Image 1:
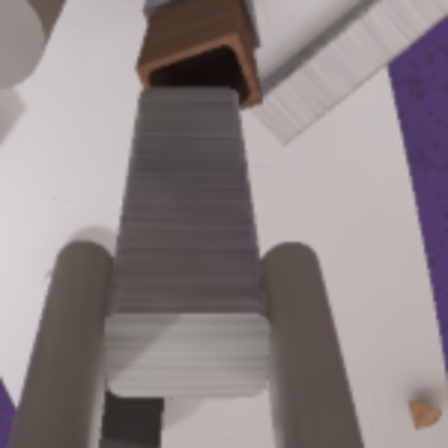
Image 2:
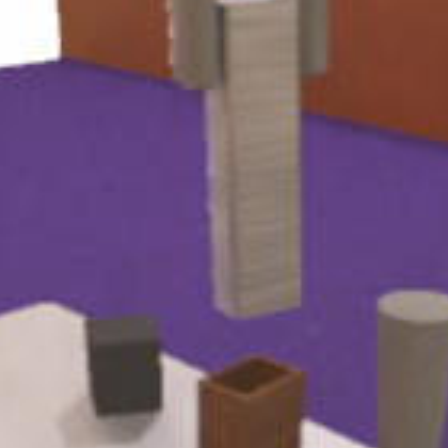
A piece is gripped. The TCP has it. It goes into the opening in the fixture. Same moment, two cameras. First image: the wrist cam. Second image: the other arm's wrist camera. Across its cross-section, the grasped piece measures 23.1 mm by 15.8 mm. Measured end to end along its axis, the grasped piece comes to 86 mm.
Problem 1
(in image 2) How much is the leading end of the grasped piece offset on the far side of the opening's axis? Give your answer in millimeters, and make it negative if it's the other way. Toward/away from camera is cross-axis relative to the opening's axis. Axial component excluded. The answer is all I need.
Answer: +1.2
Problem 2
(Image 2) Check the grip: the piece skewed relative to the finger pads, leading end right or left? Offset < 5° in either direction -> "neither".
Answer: neither
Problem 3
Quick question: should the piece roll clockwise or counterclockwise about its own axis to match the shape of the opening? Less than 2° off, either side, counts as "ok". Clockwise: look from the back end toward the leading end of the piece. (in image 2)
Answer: Counterclockwise
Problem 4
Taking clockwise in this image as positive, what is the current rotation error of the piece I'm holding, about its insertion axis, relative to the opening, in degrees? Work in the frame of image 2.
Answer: +21°
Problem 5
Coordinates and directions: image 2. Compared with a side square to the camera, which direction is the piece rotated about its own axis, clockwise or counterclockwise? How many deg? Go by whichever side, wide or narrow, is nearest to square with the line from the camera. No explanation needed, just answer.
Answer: Counterclockwise, 28°
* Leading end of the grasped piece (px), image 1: (188, 119)
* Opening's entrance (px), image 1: (199, 86)
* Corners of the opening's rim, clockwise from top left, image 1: (144, 72), (231, 41), (253, 99), (167, 129)
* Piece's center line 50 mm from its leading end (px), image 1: (187, 230)
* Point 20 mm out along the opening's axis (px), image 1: (197, 114)
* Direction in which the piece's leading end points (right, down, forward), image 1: [-0.01, -0.31, 0.95]
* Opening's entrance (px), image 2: (251, 375)
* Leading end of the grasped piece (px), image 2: (257, 304)
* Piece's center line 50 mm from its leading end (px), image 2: (253, 135)
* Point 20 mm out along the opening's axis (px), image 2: (251, 315)
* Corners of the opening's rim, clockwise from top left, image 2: (204, 380), (256, 356), (296, 371), (245, 396)
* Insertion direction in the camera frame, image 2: [0.00, 0.87, 0.49]
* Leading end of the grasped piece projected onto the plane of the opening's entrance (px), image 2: (256, 373)
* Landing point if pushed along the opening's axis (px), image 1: (190, 86)
